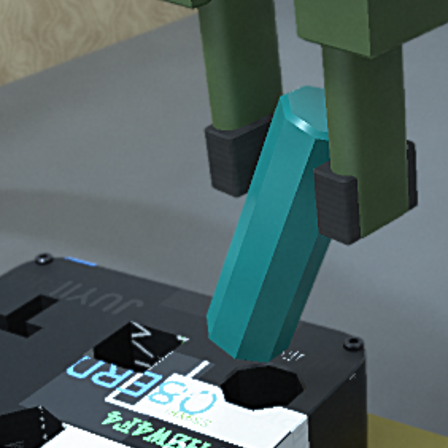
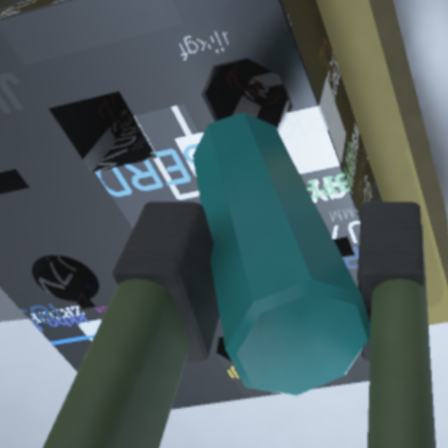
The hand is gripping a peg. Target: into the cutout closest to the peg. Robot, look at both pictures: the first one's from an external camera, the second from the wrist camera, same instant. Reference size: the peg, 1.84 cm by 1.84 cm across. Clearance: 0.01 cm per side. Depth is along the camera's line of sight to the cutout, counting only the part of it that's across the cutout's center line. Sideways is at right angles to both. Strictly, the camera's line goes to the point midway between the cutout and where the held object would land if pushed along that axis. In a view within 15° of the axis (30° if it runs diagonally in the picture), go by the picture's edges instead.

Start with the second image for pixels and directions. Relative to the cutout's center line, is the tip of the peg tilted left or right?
left
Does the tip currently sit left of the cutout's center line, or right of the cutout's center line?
right
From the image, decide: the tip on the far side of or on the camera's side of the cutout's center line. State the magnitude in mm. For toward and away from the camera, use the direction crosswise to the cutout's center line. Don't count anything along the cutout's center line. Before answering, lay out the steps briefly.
The second image: tip at (239, 154), cutout at (247, 100)
The first image: tip at (245, 335), cutout at (261, 385)
Let g be the gap along the axis, d the offset away from the second image's camera, and s the offset to the right in the second image
s ≈ 3.3 mm
In the second image it looks 11.2 mm out along the axis: 0.5 g + 0.86 d - 0.02 s = 11.2
In the first image it looks 11.5 mm out along the axis: 0.84 g - 0.11 d - 0.53 s = 11.5
Solving: g = 16.3 mm, d = 3.7 mm
So: far side, 3.7 mm
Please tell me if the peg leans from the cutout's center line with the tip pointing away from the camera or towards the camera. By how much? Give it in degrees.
away, 16 degrees
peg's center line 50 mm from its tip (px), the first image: (310, 159)
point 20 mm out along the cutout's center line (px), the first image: (256, 311)
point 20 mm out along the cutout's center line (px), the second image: (226, 144)
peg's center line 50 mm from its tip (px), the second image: (286, 291)
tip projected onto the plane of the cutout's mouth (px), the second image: (255, 118)
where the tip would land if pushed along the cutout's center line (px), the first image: (250, 395)
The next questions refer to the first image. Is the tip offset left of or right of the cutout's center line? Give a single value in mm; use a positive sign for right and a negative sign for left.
-2.8
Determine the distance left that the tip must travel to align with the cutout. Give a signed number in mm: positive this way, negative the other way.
-2.8
